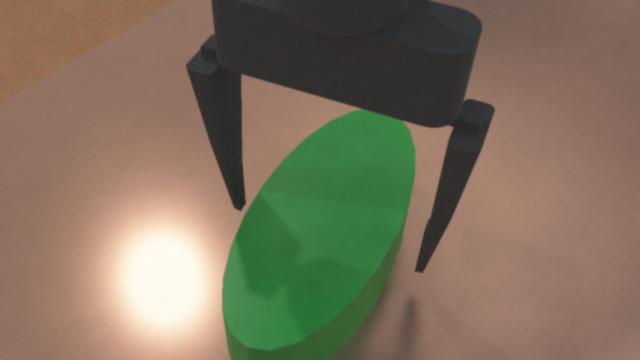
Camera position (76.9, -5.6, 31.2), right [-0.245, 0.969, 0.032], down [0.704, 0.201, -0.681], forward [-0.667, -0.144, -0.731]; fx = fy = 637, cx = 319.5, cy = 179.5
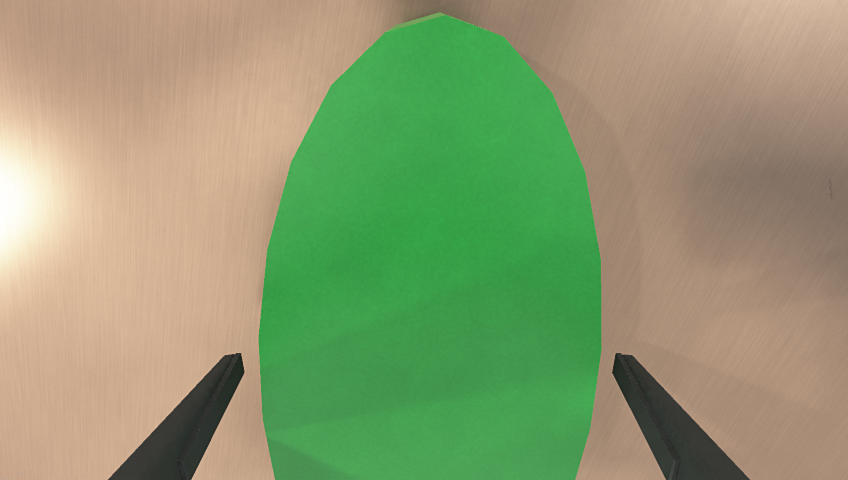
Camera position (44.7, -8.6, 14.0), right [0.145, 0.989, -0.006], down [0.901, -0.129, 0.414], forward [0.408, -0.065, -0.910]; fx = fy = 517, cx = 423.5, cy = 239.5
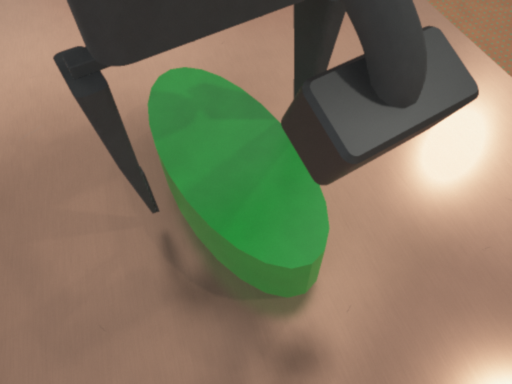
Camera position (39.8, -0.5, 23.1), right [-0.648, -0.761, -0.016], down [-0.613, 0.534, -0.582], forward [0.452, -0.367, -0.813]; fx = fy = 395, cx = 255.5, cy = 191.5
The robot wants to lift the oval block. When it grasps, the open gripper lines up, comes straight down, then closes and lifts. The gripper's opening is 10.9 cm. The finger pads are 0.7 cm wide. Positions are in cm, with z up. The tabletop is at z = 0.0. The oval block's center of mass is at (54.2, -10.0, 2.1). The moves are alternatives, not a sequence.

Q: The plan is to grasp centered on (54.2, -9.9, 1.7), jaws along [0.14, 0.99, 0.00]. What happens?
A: It's held firmly, and lifts cleanly.

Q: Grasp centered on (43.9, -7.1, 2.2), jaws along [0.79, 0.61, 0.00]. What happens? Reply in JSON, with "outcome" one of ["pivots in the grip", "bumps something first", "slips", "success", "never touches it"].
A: {"outcome": "never touches it"}

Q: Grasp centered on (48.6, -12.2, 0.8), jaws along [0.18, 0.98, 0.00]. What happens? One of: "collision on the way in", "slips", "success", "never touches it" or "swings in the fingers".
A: collision on the way in

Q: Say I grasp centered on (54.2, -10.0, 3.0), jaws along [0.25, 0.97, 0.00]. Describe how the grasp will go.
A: It's held firmly, and lifts cleanly.

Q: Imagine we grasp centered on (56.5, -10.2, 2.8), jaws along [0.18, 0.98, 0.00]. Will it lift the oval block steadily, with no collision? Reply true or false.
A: true

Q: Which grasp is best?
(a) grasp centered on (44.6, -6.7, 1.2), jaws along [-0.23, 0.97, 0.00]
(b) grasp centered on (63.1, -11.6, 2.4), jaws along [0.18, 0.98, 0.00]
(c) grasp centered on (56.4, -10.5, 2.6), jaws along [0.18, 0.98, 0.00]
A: (c)

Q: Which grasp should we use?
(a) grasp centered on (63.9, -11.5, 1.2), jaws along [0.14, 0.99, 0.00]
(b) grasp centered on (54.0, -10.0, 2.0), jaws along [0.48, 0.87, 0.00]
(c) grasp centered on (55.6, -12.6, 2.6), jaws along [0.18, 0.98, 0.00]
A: (b)

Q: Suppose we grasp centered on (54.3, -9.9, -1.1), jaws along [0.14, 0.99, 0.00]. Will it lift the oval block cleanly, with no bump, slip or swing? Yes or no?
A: No
